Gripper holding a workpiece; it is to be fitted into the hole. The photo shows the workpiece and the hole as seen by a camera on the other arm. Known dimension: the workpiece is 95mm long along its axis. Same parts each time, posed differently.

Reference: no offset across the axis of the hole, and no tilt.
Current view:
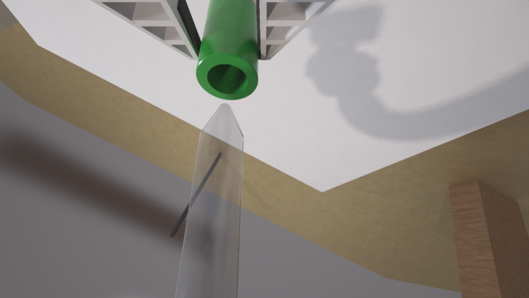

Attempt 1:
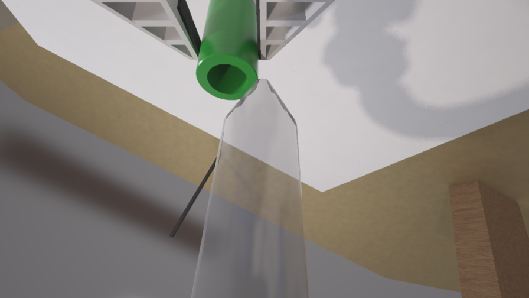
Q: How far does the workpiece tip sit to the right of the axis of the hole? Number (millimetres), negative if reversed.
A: 10.6

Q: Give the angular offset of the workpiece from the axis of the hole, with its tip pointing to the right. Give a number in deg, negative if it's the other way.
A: 3

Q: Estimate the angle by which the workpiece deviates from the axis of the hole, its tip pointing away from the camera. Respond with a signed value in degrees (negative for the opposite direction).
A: 5
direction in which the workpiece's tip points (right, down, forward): [0.03, -0.85, 0.52]

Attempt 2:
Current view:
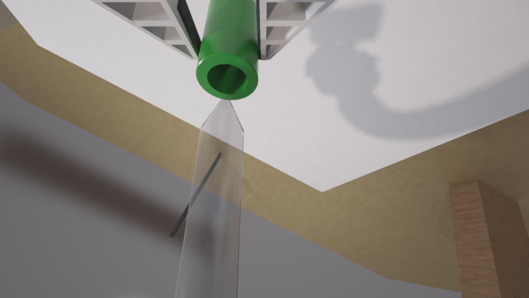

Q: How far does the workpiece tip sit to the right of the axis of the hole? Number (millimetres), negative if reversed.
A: 0.0

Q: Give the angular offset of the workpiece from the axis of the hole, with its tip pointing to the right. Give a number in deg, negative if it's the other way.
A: 0

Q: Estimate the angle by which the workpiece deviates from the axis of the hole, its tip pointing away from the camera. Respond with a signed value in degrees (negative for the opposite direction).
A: 0
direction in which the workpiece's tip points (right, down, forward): [-0.01, -0.90, 0.44]

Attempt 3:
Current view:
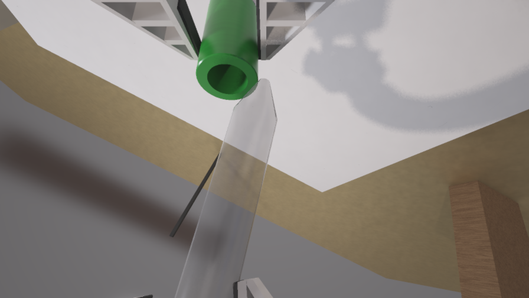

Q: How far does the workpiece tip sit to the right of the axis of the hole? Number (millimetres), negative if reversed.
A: 13.9

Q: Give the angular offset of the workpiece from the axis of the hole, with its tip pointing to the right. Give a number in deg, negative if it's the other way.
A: 13

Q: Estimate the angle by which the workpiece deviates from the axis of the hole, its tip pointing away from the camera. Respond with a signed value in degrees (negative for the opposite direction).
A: -11
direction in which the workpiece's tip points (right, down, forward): [0.23, -0.93, 0.28]

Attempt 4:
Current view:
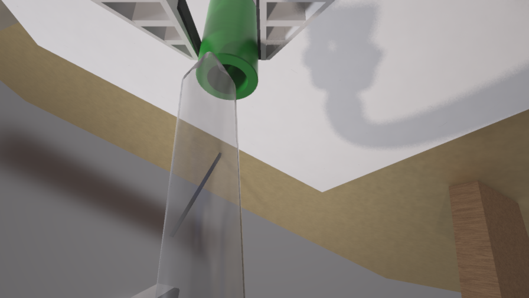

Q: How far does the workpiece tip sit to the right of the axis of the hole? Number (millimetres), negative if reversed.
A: -6.9

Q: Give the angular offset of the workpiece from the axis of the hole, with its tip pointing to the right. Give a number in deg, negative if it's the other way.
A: -5

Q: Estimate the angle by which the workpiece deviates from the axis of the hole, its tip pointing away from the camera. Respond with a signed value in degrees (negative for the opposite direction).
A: 2
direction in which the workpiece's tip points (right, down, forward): [-0.10, -0.89, 0.45]

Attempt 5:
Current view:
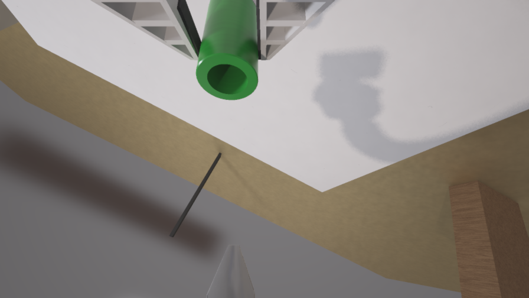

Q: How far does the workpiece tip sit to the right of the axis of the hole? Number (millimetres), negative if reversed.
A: 6.5

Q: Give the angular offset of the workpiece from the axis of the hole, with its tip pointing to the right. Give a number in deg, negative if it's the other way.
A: 0

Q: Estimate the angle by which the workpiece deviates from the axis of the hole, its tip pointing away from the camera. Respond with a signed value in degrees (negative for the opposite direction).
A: -2
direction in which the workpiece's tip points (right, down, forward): [-0.01, -0.91, 0.41]

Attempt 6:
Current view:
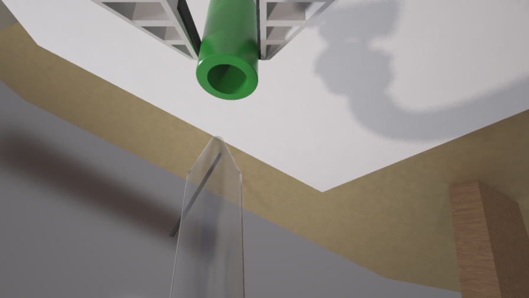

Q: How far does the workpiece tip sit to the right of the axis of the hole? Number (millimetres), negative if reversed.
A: -1.6

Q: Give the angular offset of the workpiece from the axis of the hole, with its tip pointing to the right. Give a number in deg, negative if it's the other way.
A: -2

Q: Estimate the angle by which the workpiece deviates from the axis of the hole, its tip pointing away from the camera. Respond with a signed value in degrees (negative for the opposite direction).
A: 9
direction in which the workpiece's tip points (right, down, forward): [-0.09, -0.83, 0.56]
